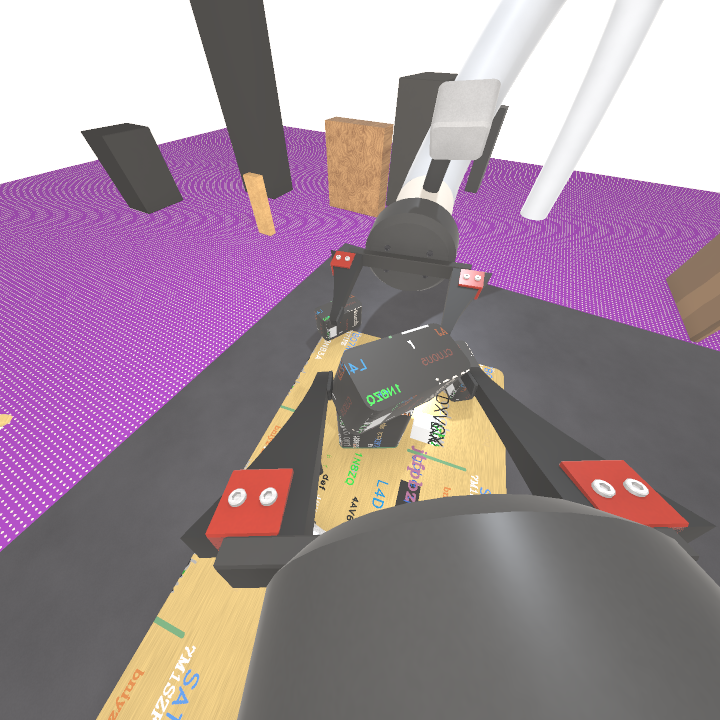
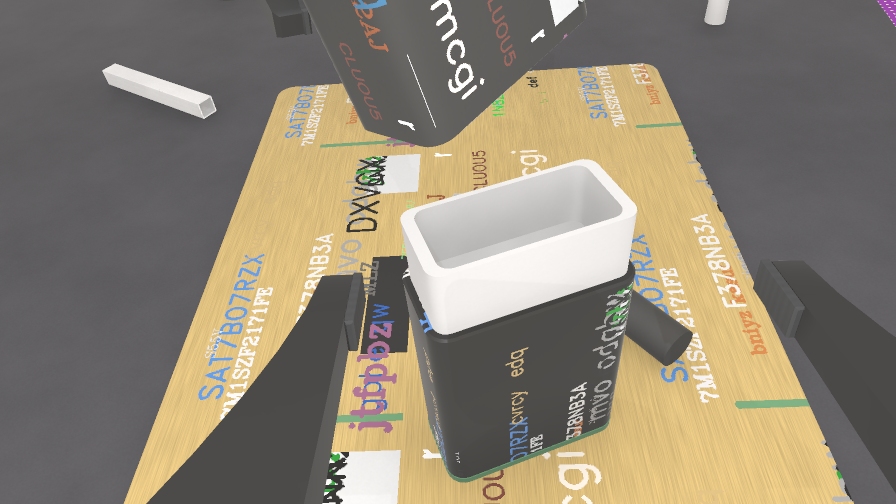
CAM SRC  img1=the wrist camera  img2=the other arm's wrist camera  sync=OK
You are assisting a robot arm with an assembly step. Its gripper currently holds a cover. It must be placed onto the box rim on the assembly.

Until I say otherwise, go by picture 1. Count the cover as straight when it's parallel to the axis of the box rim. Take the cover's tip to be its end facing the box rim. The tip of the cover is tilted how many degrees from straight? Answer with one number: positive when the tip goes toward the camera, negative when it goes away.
-3°

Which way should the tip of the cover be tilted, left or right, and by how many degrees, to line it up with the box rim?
Right, 13 degrees

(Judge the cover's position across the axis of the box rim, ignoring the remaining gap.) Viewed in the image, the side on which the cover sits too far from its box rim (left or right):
Right

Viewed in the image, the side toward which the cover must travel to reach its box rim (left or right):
Left

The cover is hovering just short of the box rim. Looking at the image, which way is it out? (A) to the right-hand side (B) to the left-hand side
A

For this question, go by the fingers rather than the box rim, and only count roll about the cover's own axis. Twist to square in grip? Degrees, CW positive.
+26°

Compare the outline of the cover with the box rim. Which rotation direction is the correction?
Clockwise

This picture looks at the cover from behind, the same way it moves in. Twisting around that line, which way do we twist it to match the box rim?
Clockwise.

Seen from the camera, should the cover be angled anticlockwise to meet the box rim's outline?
No

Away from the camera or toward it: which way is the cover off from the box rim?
toward
